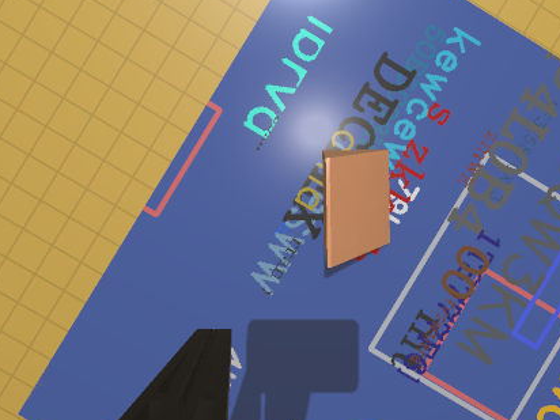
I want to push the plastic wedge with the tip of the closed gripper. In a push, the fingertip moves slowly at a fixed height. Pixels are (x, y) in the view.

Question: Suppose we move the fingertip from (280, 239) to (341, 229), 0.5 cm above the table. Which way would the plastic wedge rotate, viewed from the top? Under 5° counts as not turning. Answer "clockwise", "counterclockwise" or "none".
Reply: counterclockwise
